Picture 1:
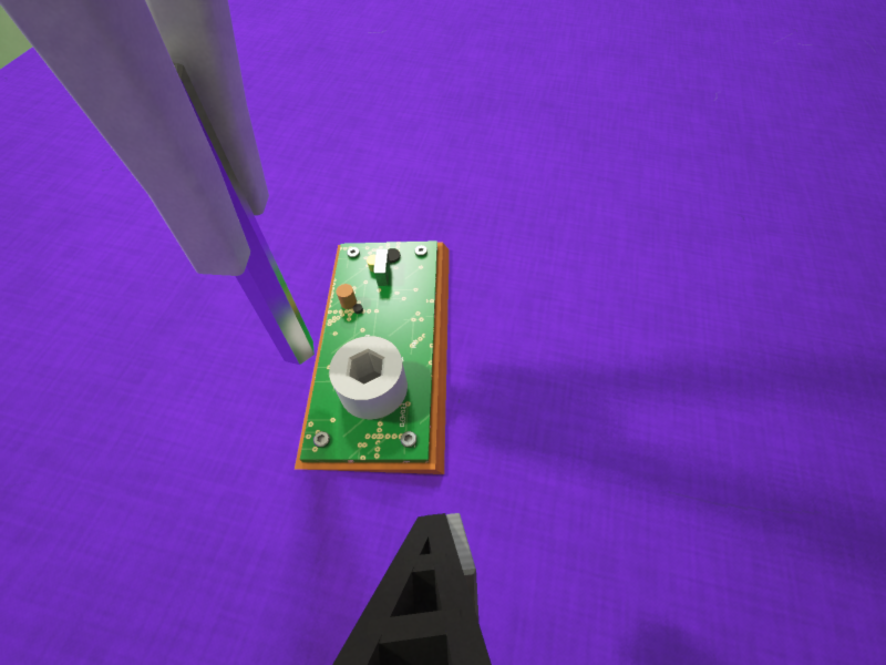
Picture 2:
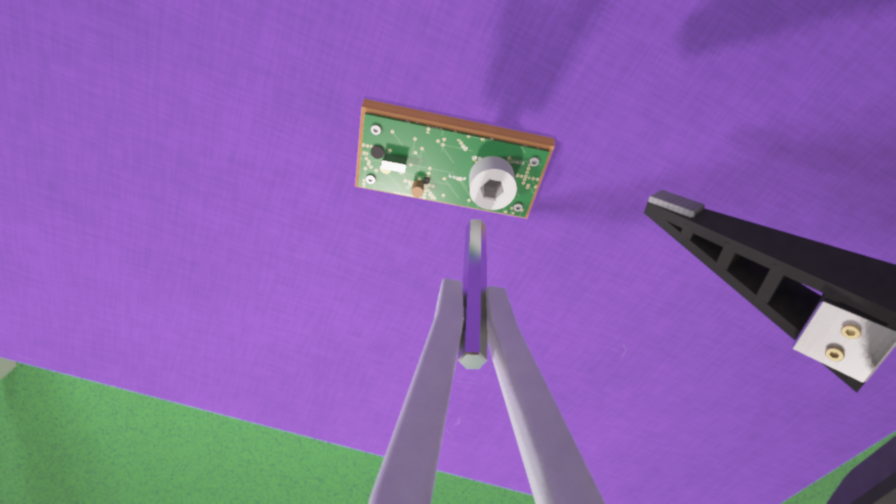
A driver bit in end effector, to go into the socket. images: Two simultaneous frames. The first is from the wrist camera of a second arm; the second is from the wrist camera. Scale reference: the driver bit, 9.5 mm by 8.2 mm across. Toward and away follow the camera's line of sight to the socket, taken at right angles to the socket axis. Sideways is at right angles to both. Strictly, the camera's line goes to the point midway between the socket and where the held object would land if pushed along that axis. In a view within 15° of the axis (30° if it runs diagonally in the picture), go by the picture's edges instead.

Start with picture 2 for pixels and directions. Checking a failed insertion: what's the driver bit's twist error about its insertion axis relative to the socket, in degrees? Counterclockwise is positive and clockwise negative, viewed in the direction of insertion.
14°

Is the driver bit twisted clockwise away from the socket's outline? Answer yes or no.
No

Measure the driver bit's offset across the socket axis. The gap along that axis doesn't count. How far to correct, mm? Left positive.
-8.8 mm

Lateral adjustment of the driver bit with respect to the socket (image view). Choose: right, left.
Right

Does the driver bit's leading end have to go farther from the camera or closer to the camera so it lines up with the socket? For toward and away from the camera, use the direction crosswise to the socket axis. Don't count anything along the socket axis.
Closer

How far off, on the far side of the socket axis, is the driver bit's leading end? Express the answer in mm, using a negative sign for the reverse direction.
16.5

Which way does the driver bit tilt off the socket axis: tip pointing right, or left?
Right

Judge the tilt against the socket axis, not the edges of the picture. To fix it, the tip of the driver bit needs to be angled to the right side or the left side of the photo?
It needs to be angled to the left side.
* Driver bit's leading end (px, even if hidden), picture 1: (299, 352)
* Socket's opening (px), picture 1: (365, 366)
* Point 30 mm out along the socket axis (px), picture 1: (340, 299)
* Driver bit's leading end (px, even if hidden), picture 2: (476, 226)
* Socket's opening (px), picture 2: (493, 190)
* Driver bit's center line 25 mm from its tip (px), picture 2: (475, 260)
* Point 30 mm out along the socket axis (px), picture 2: (497, 229)
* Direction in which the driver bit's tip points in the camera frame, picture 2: [0.06, -0.61, 0.79]
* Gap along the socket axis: 2.8 mm
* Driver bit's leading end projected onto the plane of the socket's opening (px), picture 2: (475, 222)
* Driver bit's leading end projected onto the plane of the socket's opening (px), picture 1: (302, 357)

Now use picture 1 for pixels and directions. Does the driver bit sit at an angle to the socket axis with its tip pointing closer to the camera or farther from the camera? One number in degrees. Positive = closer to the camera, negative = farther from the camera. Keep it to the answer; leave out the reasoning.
2
